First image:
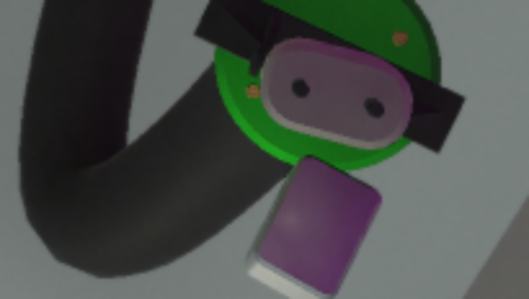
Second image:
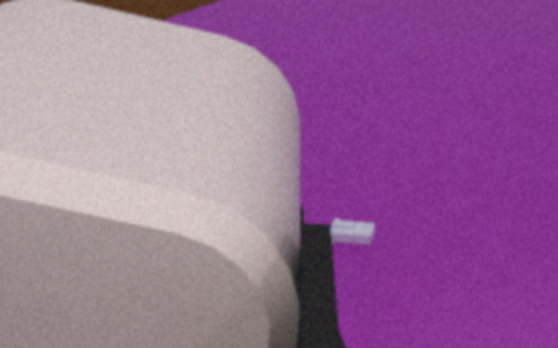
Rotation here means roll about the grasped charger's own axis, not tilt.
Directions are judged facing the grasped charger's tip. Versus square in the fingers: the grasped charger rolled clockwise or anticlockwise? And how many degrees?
12.0° anticlockwise

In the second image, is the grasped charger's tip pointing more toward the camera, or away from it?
Away

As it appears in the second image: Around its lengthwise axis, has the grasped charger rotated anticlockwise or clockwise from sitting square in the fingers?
Clockwise

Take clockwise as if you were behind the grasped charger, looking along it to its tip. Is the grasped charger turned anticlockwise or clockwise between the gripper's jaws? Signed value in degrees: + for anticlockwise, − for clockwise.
-12.0
